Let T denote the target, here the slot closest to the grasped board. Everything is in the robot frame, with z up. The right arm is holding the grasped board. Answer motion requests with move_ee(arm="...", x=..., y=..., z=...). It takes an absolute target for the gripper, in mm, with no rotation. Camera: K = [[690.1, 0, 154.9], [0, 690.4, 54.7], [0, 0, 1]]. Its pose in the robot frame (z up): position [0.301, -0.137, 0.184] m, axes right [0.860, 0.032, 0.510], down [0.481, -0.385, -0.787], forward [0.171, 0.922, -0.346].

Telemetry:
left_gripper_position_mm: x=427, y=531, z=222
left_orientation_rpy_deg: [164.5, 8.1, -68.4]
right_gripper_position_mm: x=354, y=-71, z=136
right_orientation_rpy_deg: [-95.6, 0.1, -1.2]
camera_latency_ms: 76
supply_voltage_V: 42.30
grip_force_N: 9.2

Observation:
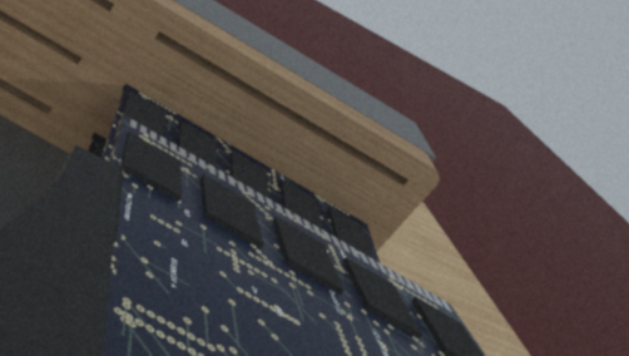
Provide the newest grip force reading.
9.2 N
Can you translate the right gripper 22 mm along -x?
move_ee(arm="right", x=332, y=-71, z=136)
